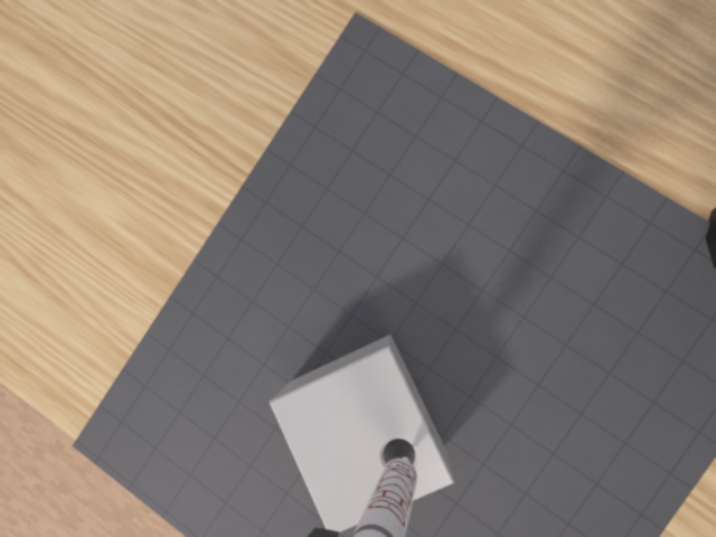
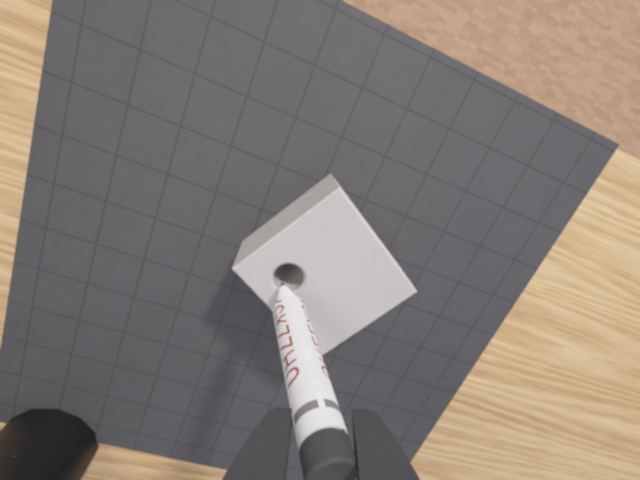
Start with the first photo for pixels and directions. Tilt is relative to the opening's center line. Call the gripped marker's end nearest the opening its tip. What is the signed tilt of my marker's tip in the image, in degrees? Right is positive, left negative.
8°
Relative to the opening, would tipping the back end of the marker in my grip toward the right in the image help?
Yes
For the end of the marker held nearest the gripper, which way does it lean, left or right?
left
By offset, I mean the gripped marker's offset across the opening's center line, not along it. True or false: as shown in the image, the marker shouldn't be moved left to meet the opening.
False
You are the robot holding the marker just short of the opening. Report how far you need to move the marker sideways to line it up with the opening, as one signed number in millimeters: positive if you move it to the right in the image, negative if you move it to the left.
-4 mm
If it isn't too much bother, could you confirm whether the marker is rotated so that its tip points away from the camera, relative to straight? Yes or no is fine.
Yes
